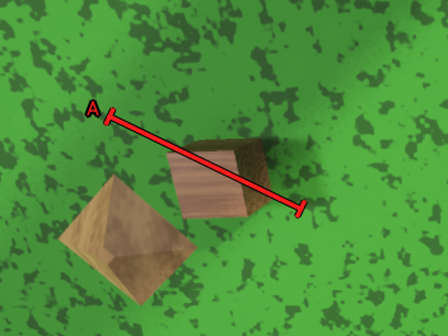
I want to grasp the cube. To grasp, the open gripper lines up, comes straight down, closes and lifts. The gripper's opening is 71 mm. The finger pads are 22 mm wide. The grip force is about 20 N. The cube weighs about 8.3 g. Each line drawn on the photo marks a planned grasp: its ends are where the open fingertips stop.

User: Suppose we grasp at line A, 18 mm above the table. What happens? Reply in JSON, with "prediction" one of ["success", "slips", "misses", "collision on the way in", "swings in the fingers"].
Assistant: {"prediction": "success"}
